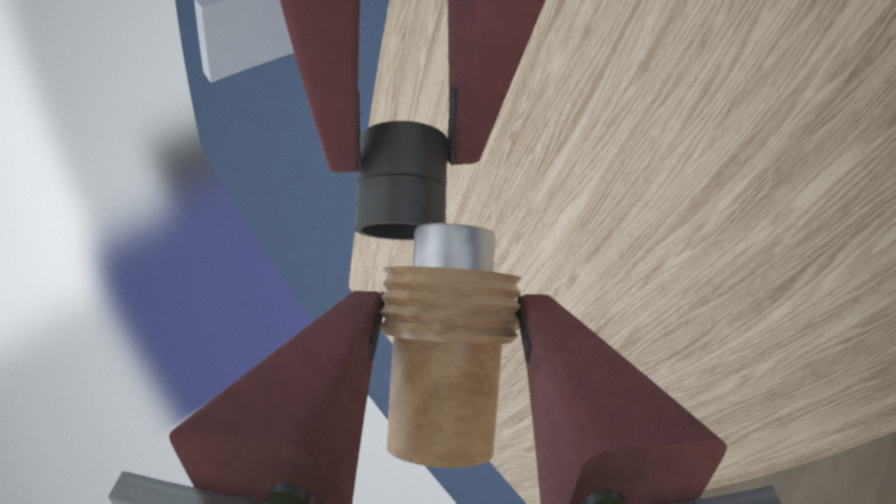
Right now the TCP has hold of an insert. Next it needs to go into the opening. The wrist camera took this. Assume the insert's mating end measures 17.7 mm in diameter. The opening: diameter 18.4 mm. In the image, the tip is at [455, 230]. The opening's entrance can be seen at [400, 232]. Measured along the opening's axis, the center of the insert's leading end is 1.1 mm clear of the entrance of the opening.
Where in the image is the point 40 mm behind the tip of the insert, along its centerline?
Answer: [442, 414]
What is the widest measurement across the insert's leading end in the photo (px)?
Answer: 77 px
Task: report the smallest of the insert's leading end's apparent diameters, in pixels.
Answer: 13 px
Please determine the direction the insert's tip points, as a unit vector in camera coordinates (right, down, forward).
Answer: [0.07, -0.99, 0.12]
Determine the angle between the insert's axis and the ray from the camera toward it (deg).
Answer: 81°
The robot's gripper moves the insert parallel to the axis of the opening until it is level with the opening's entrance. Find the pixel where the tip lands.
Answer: [455, 225]
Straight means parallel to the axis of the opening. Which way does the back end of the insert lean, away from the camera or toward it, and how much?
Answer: Away from the camera, 2 degrees.
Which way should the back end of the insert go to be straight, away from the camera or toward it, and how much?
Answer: Toward the camera, 2 degrees.
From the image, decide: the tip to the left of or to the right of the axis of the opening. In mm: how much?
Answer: Right, 12.6 mm
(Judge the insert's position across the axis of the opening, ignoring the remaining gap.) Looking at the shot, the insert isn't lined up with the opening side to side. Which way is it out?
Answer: Right
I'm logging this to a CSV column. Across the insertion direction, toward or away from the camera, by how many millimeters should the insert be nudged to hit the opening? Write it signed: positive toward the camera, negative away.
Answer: -8.9
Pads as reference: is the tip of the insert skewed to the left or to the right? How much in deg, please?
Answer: Right, 3°
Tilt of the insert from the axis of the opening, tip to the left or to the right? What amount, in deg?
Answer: Right, 3°
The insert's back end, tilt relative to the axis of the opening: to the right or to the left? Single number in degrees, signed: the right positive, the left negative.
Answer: -3
